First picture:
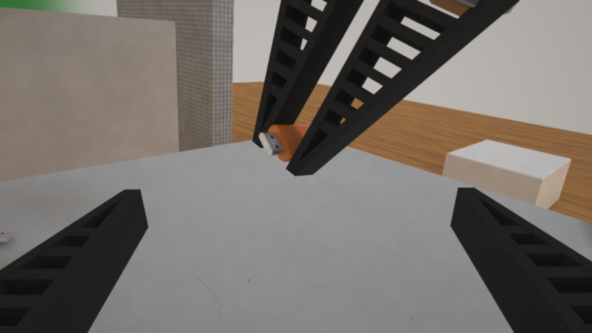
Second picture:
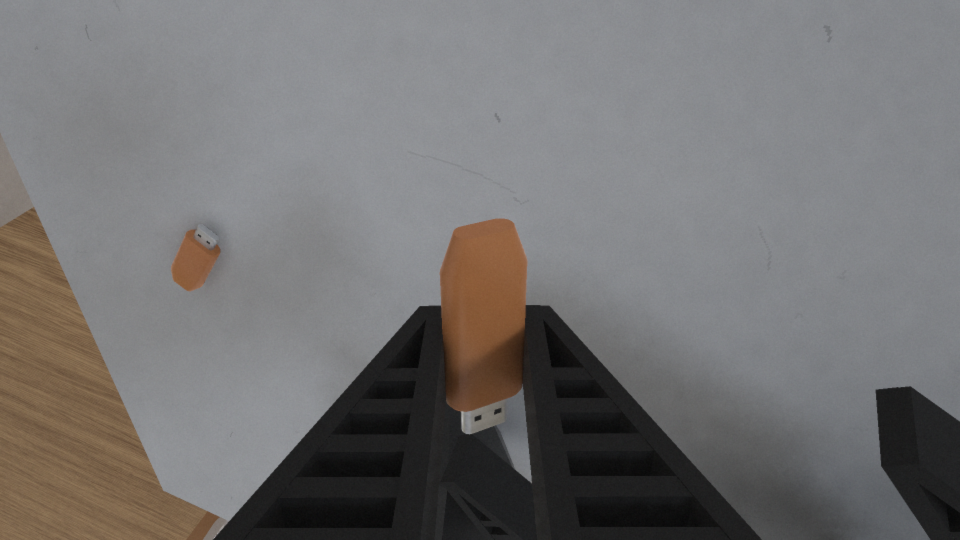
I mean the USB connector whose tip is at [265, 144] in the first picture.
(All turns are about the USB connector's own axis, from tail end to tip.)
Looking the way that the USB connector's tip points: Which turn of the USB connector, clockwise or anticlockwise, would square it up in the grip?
clockwise
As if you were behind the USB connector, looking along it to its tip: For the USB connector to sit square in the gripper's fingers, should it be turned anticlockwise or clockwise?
clockwise
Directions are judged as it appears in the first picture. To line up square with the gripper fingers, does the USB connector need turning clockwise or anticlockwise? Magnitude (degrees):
26° anticlockwise
